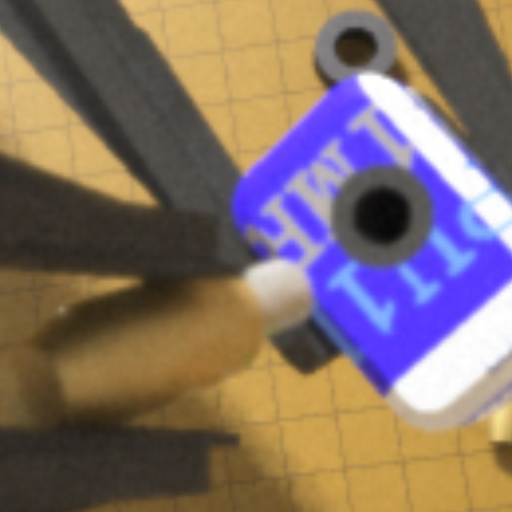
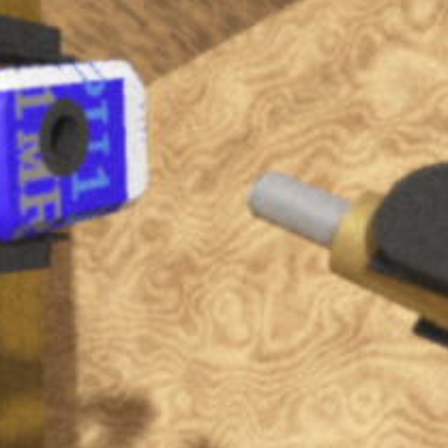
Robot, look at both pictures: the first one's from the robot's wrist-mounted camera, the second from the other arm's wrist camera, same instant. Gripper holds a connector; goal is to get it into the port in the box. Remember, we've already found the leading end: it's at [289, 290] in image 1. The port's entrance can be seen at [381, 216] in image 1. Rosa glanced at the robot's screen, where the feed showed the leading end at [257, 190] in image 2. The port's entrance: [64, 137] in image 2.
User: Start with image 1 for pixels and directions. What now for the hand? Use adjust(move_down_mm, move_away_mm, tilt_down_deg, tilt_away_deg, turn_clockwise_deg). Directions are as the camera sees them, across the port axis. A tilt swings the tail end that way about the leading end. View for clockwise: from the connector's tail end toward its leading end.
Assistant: adjust(-7.1, -0.5, -13, -13, 0)
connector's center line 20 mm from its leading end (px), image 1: [144, 346]
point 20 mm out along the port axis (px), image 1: [315, 207]
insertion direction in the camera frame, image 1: [0.50, -0.04, 0.87]
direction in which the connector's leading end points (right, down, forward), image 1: [0.68, -0.24, 0.69]
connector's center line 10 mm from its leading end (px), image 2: [344, 228]
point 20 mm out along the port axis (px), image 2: [208, 143]
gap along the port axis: 23 mm
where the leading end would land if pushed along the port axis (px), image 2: [88, 176]
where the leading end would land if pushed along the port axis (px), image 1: [369, 290]
